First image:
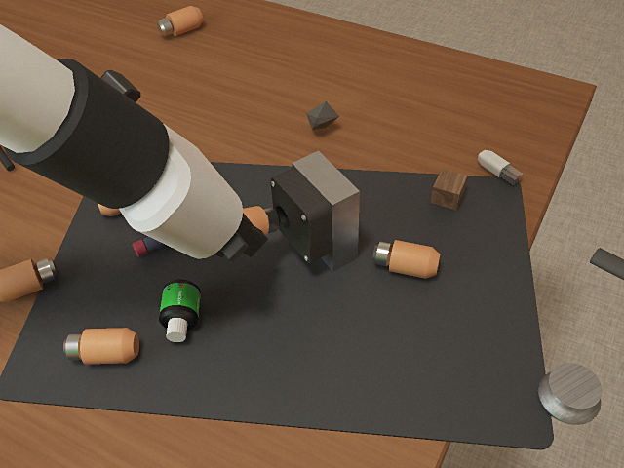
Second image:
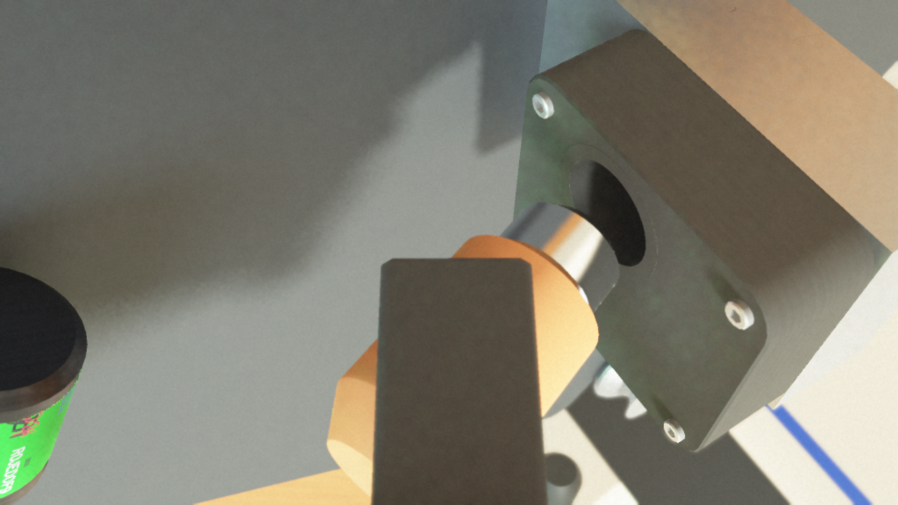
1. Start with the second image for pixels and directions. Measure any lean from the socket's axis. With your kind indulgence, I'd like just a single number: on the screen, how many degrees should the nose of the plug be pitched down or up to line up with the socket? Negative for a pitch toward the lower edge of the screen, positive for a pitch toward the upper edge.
-17.7°
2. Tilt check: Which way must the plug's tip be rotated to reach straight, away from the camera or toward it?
The tip must be rotated 9.6° toward the camera.
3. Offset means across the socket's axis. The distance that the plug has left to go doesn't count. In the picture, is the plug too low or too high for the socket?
It's too low in the picture.
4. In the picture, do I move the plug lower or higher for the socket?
Move it higher in the picture.
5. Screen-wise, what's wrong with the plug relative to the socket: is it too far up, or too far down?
It's too far down on the screen.
